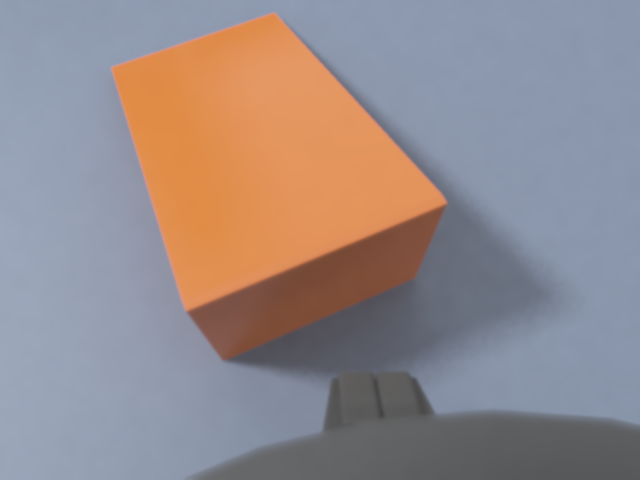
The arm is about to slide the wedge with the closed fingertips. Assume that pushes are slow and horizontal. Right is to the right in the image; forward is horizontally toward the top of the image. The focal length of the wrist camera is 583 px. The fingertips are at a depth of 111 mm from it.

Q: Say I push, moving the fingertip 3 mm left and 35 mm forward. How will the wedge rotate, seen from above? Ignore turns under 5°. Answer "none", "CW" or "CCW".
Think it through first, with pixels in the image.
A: The push goes from [373, 399] to [354, 230].
In the image, it goes mostly up.
The center of mass is at [266, 182]. Projected to the push's height, it's at [261, 152].
The push's line passes right of the center of mass.
Pushing up, right of the center of mass, turns it counterclockwise.
Answer: CCW
